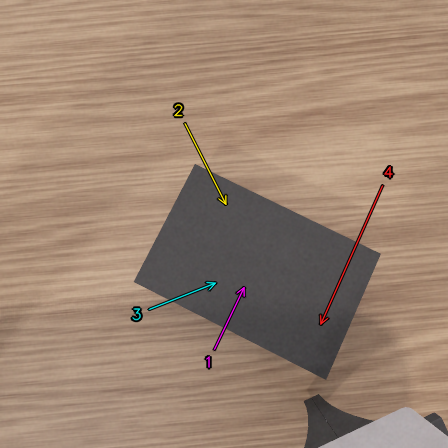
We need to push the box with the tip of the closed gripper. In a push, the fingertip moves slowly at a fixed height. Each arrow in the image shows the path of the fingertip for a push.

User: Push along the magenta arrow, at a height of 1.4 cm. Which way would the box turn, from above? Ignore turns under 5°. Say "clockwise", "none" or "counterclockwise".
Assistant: none
